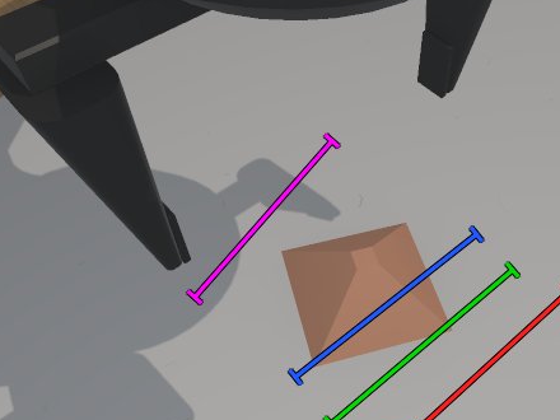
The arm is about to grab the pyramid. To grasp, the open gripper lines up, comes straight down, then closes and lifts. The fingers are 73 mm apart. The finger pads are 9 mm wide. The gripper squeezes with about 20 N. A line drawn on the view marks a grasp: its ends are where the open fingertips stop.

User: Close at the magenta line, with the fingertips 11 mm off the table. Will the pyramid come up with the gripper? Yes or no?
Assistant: No
